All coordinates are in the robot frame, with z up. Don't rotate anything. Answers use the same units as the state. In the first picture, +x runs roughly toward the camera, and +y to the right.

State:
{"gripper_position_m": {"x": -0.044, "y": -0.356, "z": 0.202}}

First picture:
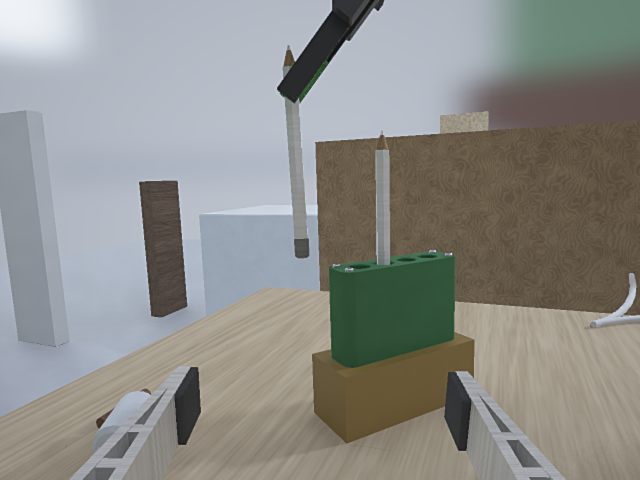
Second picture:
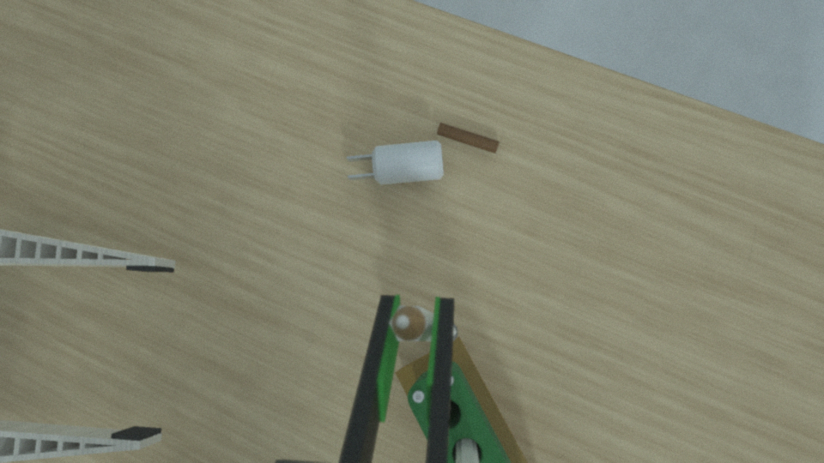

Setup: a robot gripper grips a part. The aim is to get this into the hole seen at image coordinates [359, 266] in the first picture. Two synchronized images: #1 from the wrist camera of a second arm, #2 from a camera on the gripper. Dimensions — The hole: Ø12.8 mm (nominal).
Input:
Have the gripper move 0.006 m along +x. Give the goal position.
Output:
{"x": -0.038, "y": -0.356, "z": 0.202}
